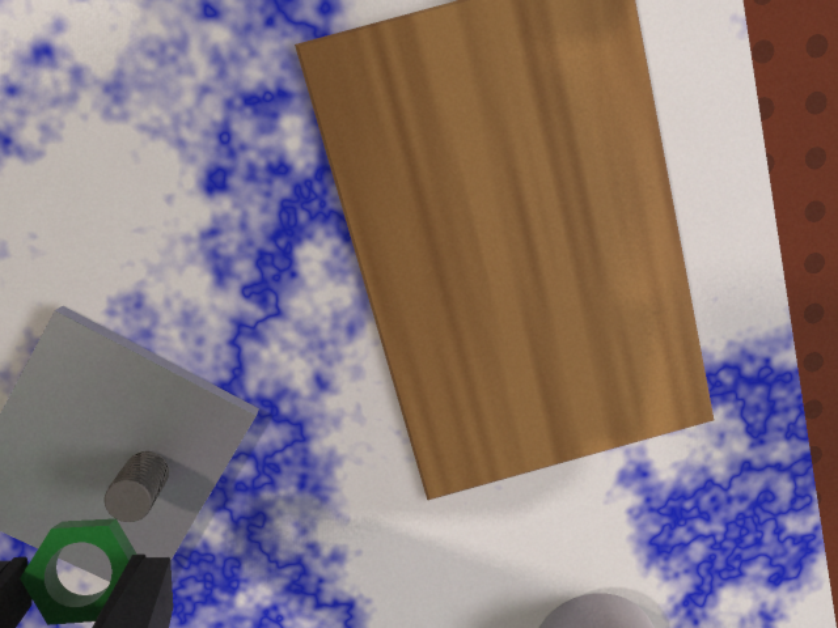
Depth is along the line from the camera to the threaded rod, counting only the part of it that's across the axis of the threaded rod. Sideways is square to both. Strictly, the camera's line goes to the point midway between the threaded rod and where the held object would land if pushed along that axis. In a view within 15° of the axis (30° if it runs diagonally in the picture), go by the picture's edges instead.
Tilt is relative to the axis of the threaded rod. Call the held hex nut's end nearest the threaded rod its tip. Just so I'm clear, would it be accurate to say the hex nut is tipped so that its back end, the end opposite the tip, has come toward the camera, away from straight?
Yes

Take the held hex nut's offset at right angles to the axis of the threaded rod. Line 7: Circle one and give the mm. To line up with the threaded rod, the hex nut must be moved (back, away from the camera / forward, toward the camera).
Forward, toward the camera, 1 mm
